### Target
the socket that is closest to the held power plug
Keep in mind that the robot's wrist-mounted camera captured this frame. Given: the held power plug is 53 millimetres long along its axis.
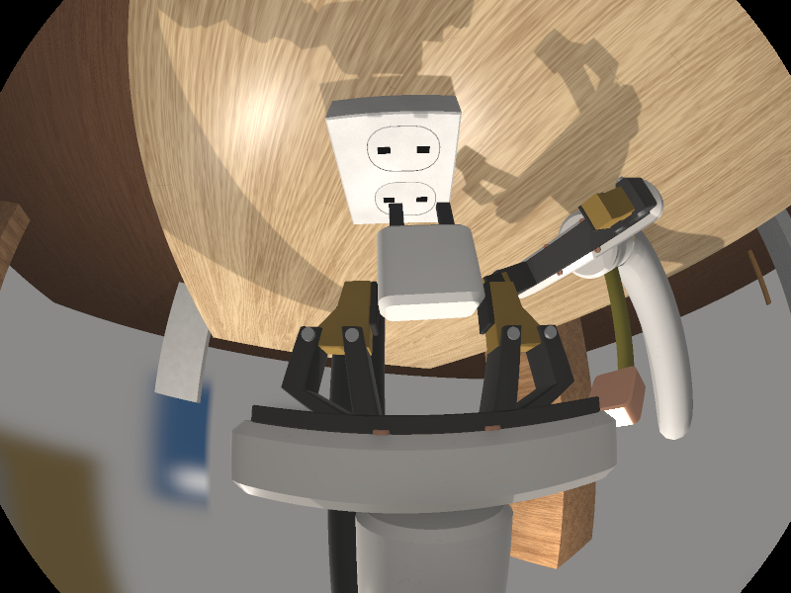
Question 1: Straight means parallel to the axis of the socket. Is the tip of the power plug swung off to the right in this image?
No.
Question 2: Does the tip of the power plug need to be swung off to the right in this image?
Yes.
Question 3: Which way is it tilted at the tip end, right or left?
left
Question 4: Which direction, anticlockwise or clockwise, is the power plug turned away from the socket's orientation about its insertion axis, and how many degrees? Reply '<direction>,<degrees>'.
clockwise,2
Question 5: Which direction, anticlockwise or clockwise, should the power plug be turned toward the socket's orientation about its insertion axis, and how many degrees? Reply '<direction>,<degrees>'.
anticlockwise,2
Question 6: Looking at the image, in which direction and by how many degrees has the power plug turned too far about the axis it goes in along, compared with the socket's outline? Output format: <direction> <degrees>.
clockwise 2
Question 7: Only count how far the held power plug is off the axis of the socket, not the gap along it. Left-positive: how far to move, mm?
6.9 mm
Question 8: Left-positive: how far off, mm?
-6.9 mm
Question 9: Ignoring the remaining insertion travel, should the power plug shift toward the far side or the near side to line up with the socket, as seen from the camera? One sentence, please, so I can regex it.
It should shift toward the near side.
